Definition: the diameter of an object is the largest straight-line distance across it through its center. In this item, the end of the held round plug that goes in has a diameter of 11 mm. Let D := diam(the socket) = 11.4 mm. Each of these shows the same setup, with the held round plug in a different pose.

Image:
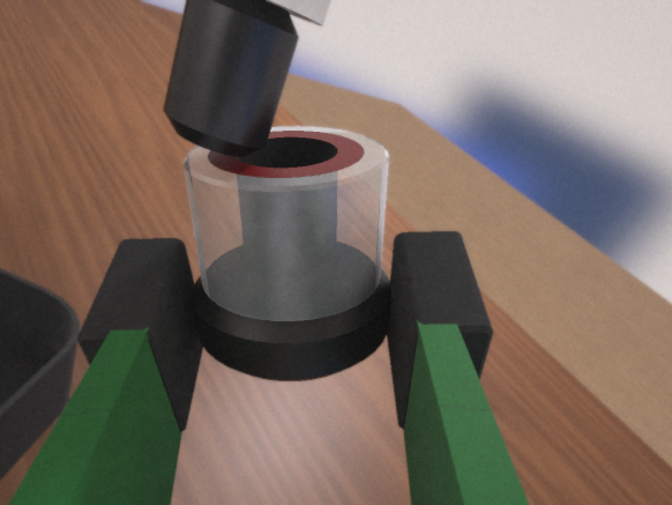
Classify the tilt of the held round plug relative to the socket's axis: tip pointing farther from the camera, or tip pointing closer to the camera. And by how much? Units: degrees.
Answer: 4 degrees closer
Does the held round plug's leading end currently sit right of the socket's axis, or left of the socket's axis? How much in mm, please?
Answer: 7.9 mm left
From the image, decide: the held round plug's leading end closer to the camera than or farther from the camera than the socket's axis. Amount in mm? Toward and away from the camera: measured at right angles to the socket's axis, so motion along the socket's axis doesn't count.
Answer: 0.8 mm closer

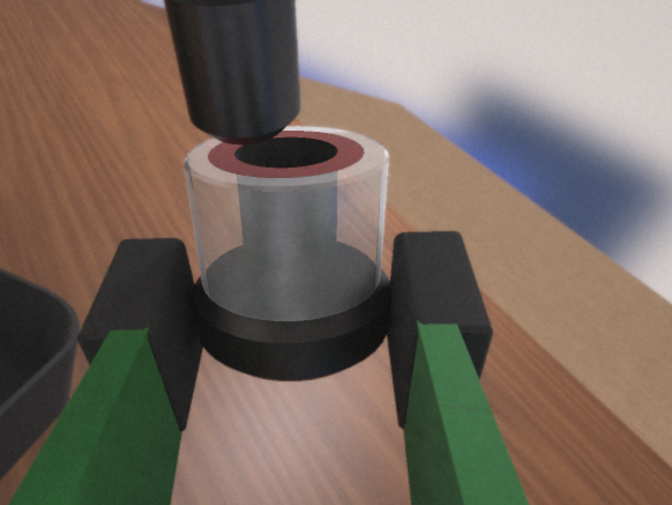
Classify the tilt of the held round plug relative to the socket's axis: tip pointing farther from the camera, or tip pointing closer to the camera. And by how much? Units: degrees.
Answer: 14 degrees farther
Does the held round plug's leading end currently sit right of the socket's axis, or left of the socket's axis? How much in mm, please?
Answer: 3.9 mm left
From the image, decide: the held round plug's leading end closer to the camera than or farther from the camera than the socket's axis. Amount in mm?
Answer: 3.6 mm closer

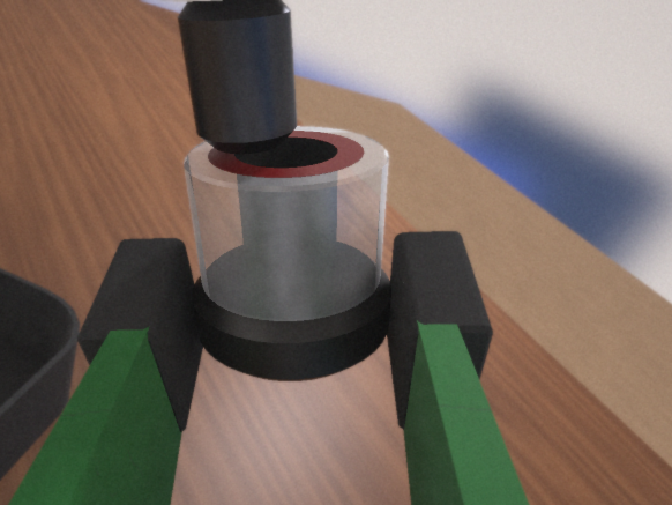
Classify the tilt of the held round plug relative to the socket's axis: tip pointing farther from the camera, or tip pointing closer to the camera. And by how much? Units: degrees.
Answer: 1 degree farther
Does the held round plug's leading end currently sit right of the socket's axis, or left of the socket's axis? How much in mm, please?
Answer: 4.1 mm left
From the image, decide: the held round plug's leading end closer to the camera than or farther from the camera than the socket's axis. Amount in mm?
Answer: 1.3 mm farther

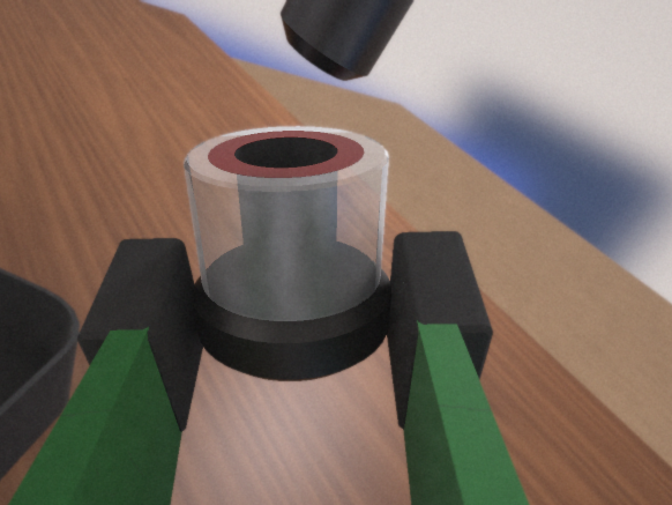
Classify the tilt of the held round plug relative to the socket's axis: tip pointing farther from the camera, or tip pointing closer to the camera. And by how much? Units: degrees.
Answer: 5 degrees farther
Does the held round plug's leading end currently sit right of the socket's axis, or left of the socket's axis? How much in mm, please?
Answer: 3.7 mm right
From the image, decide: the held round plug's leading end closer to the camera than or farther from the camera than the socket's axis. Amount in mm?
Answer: 4.0 mm farther

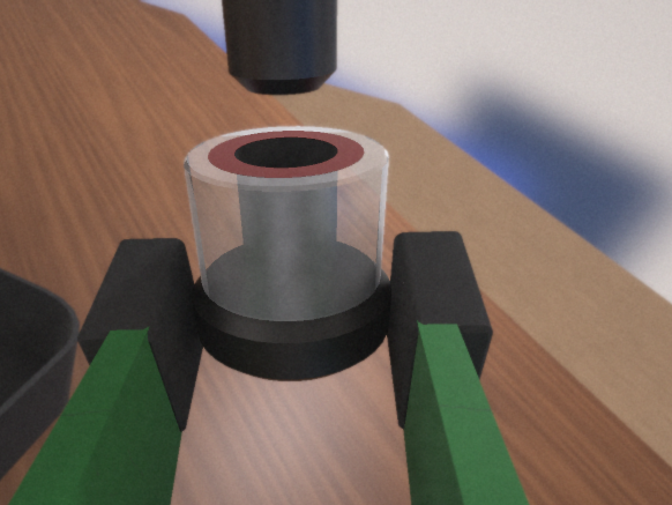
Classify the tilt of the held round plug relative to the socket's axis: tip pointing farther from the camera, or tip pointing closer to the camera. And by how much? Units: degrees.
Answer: 0 degrees
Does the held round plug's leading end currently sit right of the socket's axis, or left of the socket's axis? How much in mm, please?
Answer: 0.0 mm
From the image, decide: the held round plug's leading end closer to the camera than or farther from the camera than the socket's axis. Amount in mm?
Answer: 0.0 mm

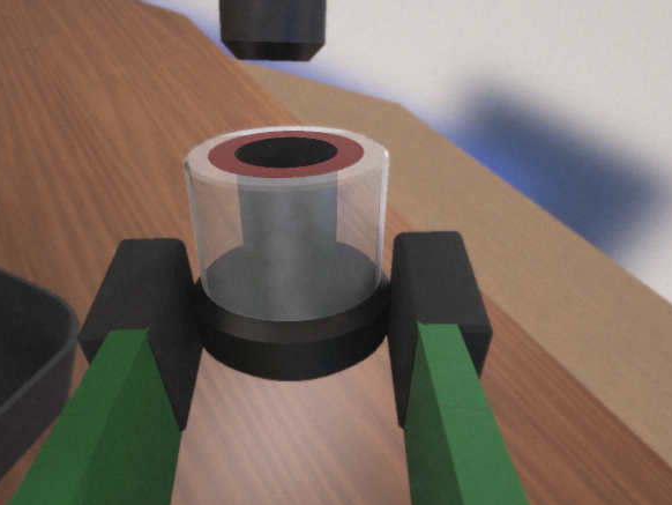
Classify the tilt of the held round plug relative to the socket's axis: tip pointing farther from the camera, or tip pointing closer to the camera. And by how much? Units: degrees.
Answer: 7 degrees closer
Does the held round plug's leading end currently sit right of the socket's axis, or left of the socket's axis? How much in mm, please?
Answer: 0.9 mm left
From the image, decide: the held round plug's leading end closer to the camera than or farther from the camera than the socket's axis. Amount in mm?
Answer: 3.8 mm farther

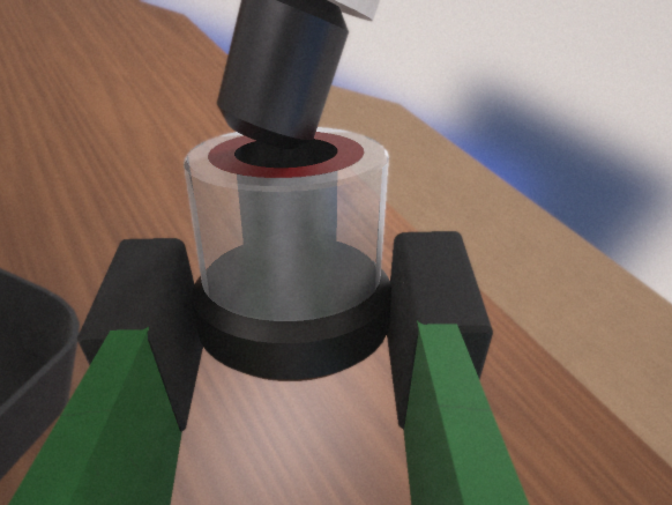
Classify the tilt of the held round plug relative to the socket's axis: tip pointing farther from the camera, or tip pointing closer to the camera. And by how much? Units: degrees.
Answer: 5 degrees closer
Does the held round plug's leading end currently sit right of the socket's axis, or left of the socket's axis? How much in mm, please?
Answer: 2.6 mm left
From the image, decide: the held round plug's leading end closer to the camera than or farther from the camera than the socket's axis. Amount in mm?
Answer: 1.0 mm farther

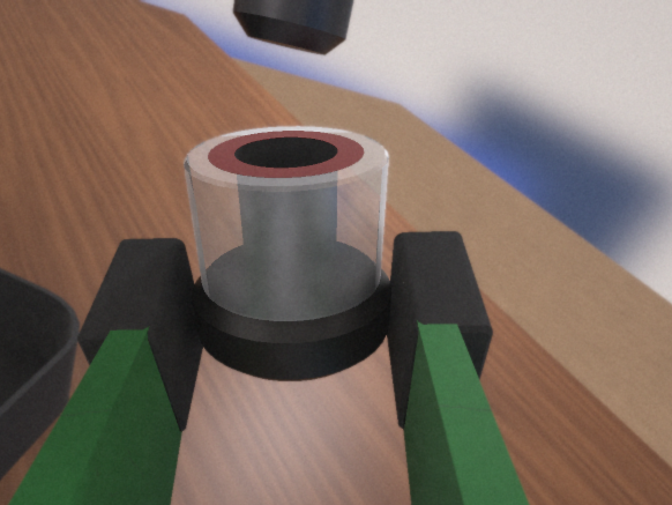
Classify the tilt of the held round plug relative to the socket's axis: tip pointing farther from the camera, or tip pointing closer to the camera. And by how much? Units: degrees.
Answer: 9 degrees closer
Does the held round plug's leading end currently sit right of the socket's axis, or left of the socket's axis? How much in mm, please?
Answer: 0.5 mm right
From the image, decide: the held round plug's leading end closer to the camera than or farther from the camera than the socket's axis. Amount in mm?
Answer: 1.4 mm closer
